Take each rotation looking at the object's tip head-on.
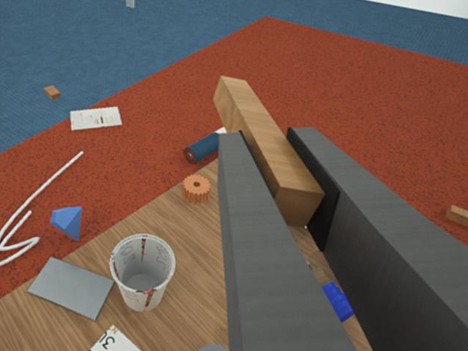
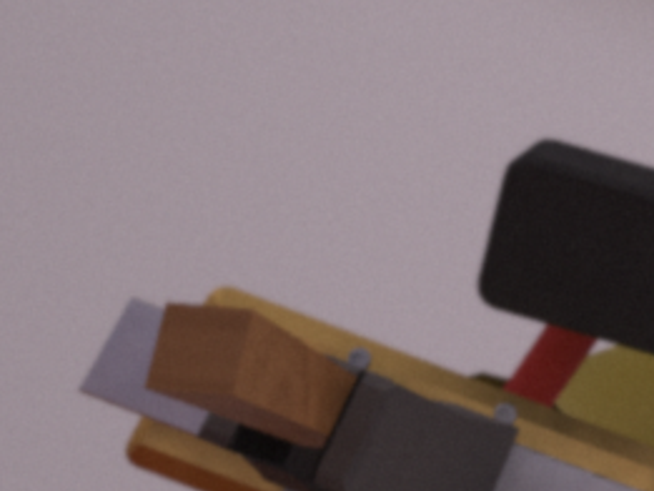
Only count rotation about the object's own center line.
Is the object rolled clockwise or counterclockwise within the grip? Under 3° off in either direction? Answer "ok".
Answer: Counterclockwise
